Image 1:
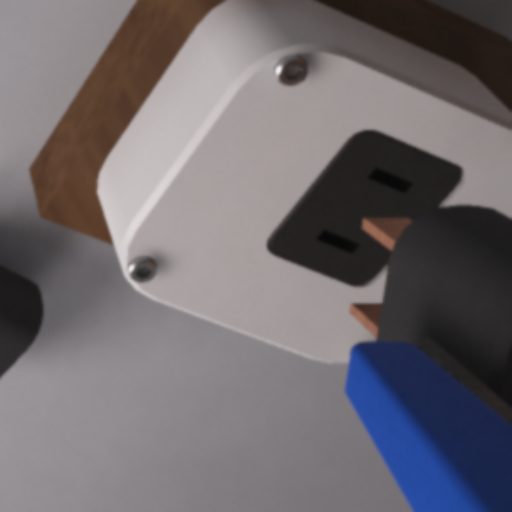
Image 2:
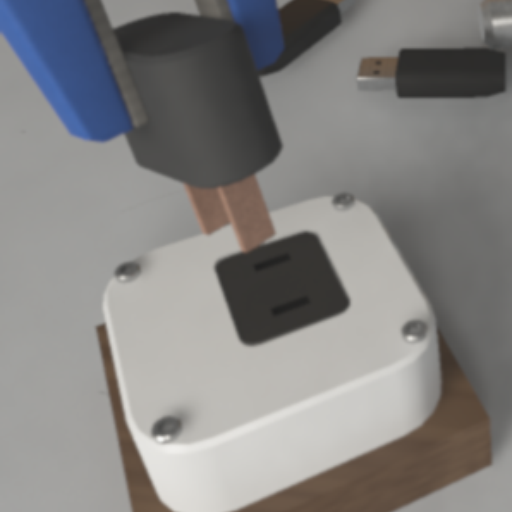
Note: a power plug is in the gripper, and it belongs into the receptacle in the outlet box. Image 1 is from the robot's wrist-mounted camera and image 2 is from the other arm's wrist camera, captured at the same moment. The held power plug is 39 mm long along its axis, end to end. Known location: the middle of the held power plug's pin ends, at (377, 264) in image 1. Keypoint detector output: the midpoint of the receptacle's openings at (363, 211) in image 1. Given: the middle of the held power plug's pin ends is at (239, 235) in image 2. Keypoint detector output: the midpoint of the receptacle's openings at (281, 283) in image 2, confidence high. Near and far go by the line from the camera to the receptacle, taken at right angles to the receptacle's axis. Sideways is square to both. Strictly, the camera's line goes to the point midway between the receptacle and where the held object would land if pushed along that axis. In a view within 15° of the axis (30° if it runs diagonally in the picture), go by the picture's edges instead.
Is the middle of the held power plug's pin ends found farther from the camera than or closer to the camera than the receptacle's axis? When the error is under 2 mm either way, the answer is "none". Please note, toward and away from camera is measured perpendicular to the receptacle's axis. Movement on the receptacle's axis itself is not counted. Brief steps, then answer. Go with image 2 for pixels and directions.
Image 2: tip at (239, 235), receptacle at (281, 283)
Image 1: tip at (377, 264), receptacle at (363, 211)
Let g be the gap along the axis, d the offset away from image 2's camera, and s the offset to the right in image 2
s ≈ -5.0 mm
In image 2 it looks 10.1 mm out along the axis: 0.71 g + 0.7 d + 0.01 s = 10.1
In image 1 it looks 7.0 mm out along the axis: 0.69 g - 0.28 d + 0.67 s = 7.0
Solving: g = 14.8 mm, d = -0.5 mm
=> none

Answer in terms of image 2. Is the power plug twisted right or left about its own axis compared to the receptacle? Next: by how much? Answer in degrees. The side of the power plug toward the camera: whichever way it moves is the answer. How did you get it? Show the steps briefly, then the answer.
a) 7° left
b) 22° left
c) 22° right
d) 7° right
Across its tip, its midline runs from (224, 244) to (254, 226)
Matched to the receptacle, that would run from (222, 242) to (257, 228)
So it's rolled about 22° right
=> c

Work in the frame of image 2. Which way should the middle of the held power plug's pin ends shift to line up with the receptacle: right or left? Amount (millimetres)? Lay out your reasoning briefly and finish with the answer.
Tip at (239, 235), receptacle at (281, 283)
Gap along the axis ≈ 14.8 mm
Pushed straight in, it lands at (254, 293)
Its miss has a component of 27.9 px left
Scale that way ≈ 5.62 px/mm
Offset = 27.9 / 5.62 = 5.0 mm
=> Right, 5.0 mm

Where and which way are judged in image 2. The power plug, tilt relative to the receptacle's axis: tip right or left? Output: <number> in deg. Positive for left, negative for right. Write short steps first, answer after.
Tip at (239, 235)
30 mm back along its center line: (181, 81)
If it were straight, that would be at (203, 96)
The difference has a component of 19.2 px left
At about 6.62 px/mm, that's 19.2 / 6.62 = 2.9 mm
Its back end leans asin(2.9 / 30) = 6° that way, so its tip points right
=> -6

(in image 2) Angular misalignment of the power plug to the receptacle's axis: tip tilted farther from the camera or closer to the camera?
Closer

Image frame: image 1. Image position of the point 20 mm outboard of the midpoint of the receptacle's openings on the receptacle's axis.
(424, 300)

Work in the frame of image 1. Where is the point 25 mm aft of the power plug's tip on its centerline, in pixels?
(486, 354)

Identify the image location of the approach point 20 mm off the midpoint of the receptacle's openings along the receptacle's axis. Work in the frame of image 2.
(262, 204)

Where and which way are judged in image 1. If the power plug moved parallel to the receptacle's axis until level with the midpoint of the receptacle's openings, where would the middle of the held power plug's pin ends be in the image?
(336, 201)

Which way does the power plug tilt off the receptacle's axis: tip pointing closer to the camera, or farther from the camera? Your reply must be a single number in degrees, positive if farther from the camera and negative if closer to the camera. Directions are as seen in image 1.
11

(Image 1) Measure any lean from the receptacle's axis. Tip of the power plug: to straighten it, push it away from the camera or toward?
Toward

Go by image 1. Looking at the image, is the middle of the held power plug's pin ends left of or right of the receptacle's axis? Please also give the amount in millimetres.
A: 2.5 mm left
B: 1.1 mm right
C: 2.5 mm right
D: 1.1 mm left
A

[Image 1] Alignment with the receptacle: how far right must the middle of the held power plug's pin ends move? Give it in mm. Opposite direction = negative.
2.5
